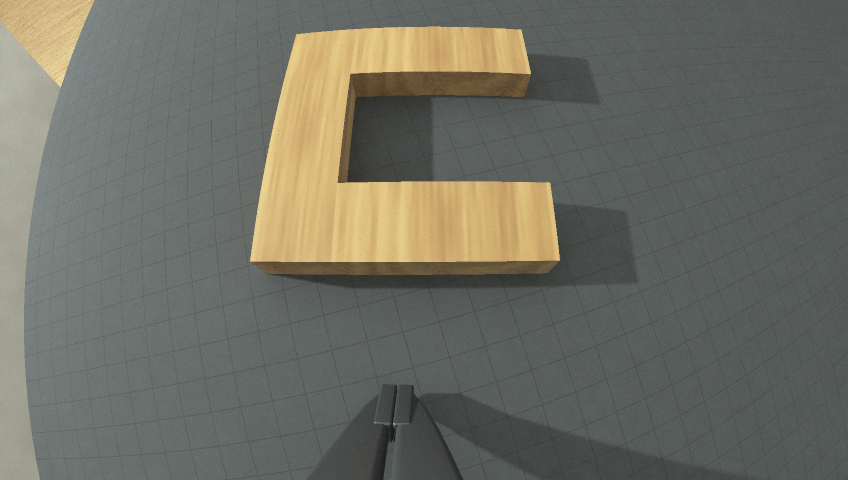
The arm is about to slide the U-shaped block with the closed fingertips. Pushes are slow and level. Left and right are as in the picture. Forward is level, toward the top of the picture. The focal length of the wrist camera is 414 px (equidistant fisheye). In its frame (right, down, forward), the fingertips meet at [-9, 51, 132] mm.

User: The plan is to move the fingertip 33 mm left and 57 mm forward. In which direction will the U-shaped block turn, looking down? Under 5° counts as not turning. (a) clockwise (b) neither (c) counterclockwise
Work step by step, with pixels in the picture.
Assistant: The push goes from [397, 393] to [314, 233].
In the picture, it goes mostly up.
The center of mass is at [386, 133]. Projected to the push's height, it's at [387, 137].
The push's line passes left of the center of mass.
Pushing up, left of the center of mass, turns it clockwise.
Answer: a

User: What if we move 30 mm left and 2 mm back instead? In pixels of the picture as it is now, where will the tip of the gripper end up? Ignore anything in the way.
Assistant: [310, 394]

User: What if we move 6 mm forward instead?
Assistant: [399, 377]

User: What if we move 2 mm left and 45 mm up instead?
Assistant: [374, 396]
